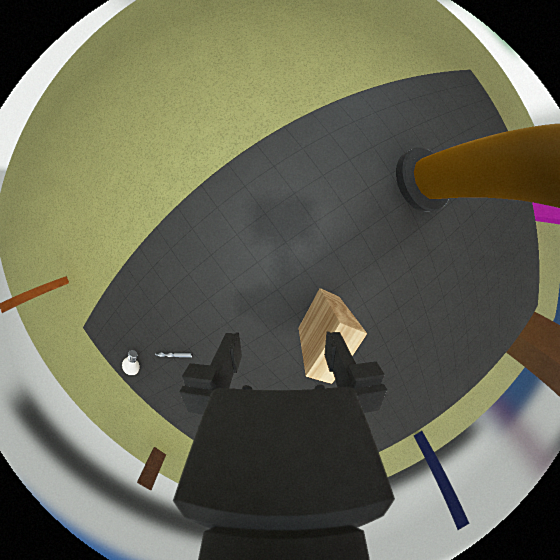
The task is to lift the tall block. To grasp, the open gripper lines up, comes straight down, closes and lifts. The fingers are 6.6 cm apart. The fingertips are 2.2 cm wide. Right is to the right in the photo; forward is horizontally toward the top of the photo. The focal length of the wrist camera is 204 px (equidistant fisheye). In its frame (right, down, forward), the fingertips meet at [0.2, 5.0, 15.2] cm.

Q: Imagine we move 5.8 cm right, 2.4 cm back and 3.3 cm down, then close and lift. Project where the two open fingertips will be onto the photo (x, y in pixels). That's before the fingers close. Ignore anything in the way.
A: [308, 346] and [370, 342]

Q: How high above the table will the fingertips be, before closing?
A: 7.5 cm

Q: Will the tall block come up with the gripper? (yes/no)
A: yes

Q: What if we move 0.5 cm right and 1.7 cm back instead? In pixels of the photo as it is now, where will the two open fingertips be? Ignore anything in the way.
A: [249, 361] and [329, 360]

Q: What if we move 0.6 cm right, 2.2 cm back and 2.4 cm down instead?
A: [253, 350] and [324, 349]

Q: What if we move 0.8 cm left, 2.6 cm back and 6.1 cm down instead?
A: [245, 334] and [305, 334]

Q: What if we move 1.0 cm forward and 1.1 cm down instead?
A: [242, 327] and [323, 326]

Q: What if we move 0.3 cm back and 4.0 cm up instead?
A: [230, 381] and [336, 380]

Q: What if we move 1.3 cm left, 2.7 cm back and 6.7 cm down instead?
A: [242, 332] and [300, 332]

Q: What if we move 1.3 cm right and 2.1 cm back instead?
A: [258, 365] and [337, 363]

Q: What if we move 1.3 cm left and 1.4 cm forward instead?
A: [222, 328] and [309, 328]
